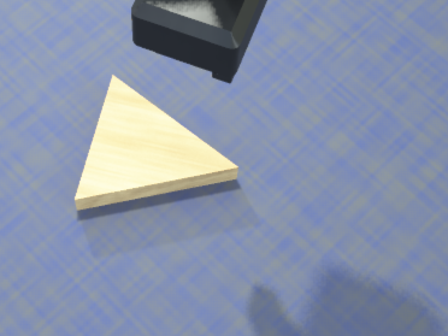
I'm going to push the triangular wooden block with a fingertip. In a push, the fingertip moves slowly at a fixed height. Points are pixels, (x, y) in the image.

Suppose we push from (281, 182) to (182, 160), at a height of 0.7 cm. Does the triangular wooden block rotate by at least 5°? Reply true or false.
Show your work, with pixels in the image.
In the image, it goes mostly left.
The center of mass is at (142, 152).
The push's line passes through the center of mass.
Pushing left, through the center of mass, slides it with almost no turn.
Answer: false
